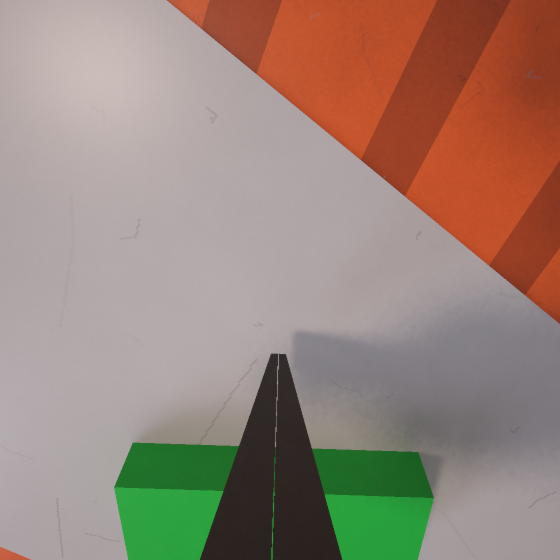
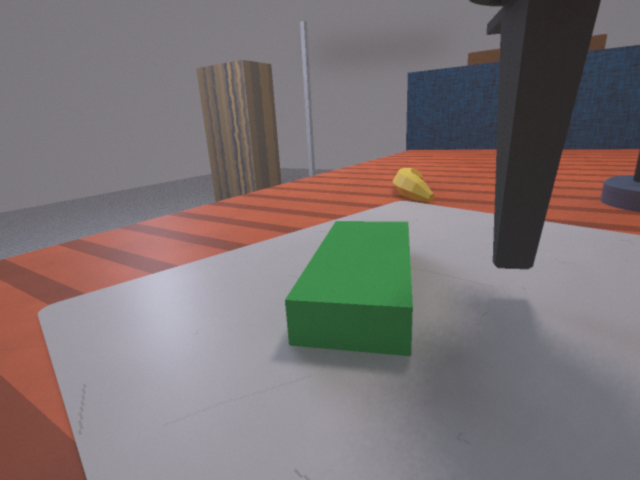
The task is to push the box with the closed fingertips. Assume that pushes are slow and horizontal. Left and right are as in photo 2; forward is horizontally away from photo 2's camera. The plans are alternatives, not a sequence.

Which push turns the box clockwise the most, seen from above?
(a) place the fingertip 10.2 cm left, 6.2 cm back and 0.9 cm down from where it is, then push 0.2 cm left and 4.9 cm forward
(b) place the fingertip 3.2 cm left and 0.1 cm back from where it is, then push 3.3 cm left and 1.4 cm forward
(a)

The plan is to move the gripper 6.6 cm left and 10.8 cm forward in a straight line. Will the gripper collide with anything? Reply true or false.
true

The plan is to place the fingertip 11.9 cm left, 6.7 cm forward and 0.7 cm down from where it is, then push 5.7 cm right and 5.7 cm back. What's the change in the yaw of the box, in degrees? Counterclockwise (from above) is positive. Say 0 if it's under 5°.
-14

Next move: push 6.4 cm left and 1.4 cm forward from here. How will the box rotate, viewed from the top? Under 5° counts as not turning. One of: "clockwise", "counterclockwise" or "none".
none

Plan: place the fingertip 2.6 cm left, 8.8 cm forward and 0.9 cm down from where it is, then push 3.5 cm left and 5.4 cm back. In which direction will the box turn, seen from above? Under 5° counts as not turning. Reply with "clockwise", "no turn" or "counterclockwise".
no turn

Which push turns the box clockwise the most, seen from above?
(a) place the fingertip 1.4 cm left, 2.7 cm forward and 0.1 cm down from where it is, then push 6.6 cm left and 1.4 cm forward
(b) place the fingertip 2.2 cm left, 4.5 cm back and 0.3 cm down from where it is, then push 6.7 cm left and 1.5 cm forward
(b)

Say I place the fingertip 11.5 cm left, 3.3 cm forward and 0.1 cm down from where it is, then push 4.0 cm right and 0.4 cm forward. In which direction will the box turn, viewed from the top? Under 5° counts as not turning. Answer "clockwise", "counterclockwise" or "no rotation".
clockwise

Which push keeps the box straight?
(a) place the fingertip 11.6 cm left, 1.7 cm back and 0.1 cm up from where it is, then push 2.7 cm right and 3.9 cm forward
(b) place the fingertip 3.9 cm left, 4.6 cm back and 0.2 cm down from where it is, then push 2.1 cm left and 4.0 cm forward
(a)

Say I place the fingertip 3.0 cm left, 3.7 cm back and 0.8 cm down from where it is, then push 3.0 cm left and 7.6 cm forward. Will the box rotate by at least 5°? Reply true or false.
true

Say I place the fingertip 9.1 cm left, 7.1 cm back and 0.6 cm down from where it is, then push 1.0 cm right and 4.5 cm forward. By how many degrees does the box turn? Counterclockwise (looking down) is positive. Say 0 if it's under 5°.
0

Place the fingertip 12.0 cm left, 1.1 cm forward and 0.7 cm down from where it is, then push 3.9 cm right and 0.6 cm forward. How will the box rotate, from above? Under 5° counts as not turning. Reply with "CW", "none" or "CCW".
none

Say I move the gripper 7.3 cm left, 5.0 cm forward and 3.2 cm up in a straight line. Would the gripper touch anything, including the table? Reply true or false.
false
